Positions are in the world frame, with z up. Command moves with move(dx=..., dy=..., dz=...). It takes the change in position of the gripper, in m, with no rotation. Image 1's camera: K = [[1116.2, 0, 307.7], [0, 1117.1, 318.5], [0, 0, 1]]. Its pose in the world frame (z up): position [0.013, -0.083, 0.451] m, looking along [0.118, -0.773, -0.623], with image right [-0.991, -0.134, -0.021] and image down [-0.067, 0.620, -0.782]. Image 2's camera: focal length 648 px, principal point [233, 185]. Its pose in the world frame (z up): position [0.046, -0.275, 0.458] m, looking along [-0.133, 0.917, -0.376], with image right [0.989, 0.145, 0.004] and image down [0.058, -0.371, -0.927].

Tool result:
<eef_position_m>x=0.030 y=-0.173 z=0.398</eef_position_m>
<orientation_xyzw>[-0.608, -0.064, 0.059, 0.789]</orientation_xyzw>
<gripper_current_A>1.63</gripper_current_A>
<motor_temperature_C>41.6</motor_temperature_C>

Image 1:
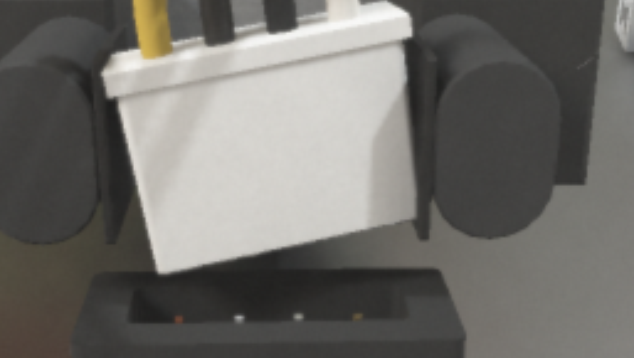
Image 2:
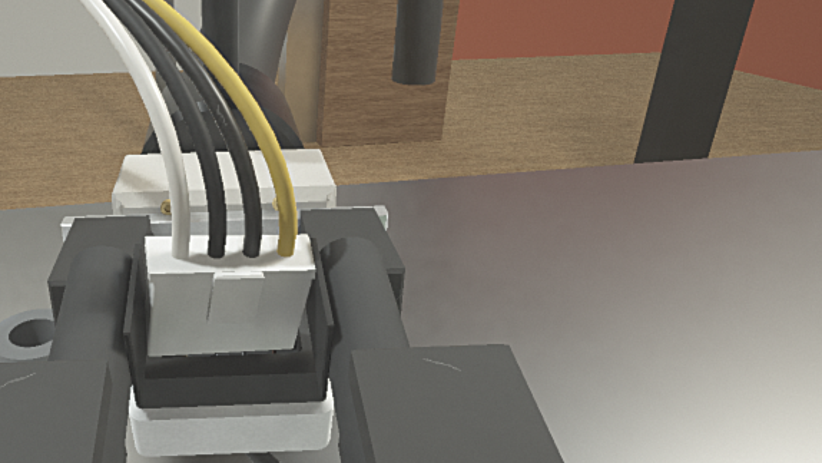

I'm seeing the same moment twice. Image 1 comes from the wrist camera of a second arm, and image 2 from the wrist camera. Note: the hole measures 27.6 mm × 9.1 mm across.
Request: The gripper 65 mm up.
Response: move(dx=0.000, dy=0.000, dz=0.065)
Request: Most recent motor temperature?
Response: 41.6 C
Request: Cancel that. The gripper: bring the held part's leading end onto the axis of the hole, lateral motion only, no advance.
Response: move(dx=0.001, dy=0.005, dz=0.001)
